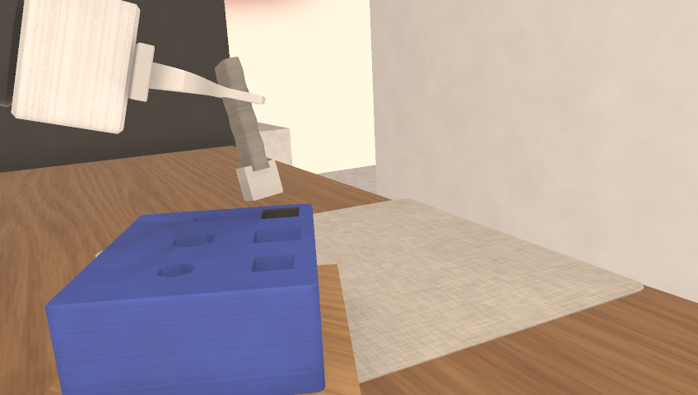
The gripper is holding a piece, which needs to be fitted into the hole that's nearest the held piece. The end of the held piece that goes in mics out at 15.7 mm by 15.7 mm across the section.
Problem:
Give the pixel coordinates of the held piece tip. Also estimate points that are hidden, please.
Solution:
[263, 196]
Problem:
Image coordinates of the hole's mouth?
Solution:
[280, 212]
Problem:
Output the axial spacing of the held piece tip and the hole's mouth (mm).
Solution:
9.3
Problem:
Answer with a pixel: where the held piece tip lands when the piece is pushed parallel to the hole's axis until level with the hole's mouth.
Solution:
[265, 214]
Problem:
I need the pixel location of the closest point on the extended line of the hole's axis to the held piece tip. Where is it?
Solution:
[279, 194]
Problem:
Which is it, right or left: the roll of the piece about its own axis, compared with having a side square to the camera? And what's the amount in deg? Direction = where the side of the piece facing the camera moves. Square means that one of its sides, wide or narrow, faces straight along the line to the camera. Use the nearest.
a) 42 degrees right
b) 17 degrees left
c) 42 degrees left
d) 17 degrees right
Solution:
d
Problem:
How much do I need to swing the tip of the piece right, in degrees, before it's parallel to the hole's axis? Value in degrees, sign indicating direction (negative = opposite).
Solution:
-11
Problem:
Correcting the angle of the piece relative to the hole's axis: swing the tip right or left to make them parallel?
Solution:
Left
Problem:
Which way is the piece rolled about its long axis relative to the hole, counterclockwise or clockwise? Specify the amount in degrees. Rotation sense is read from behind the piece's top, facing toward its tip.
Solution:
23 degrees counterclockwise
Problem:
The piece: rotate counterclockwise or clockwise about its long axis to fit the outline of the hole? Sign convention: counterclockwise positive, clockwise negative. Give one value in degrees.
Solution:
-23
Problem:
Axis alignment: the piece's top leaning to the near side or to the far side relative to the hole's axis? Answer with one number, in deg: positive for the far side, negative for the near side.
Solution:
8
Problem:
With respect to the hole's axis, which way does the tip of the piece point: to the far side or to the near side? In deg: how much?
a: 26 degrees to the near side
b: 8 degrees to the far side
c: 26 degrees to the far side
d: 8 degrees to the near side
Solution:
d
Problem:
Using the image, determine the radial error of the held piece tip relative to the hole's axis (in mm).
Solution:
7.6
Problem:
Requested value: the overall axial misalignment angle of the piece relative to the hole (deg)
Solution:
13
